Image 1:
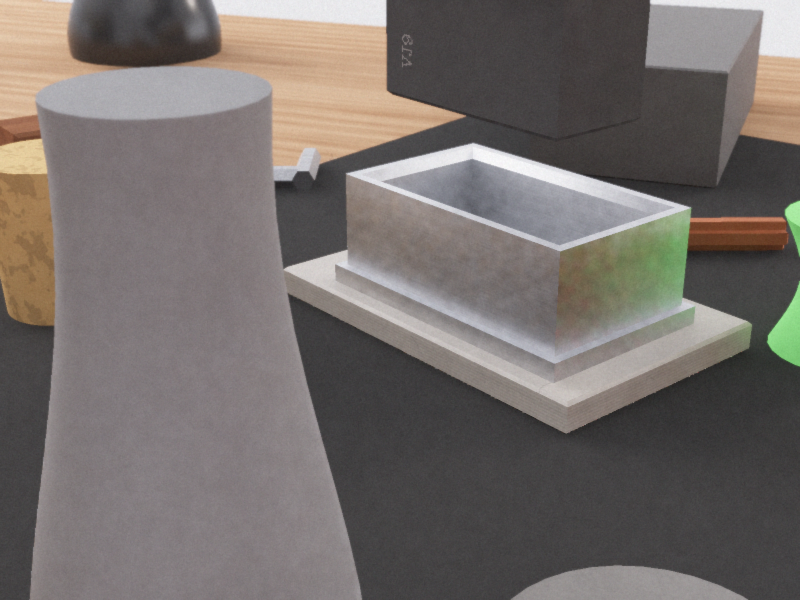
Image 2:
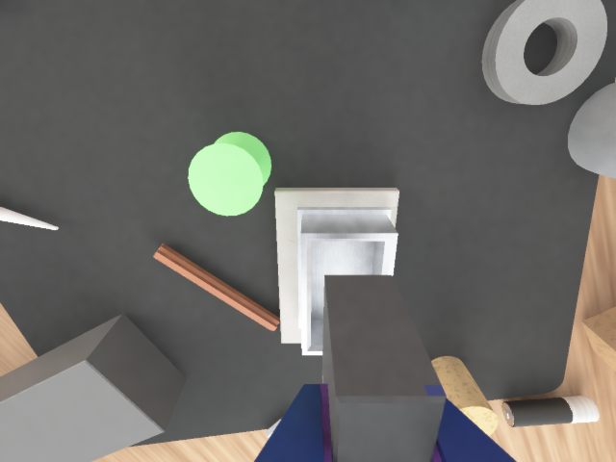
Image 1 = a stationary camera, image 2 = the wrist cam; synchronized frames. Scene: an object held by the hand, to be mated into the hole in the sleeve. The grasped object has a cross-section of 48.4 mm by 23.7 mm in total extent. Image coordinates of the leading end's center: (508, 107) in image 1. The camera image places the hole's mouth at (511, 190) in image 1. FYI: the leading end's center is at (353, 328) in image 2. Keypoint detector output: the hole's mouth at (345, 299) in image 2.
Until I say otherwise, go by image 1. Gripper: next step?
It's lined up and straight, so guide it straight in.
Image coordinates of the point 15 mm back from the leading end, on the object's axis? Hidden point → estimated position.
(511, 32)
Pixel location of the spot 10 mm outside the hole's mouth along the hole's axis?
(512, 143)
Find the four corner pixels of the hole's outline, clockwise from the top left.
(373, 174), (472, 150), (661, 207), (558, 240)
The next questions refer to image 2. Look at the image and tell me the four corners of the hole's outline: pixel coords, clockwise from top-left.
(311, 243), (386, 243), (374, 348), (311, 348)
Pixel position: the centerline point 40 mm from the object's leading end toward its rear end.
(373, 426)
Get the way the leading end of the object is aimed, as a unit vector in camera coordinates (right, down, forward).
[0.00, -0.40, 0.92]
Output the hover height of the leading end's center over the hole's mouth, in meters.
0.0175 m
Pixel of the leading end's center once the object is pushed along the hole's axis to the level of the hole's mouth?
(348, 300)
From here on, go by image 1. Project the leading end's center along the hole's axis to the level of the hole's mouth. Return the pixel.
(505, 190)
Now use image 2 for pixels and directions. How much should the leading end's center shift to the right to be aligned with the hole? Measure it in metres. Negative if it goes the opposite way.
-0.0012
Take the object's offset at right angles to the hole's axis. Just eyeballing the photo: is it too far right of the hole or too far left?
It's too far right.
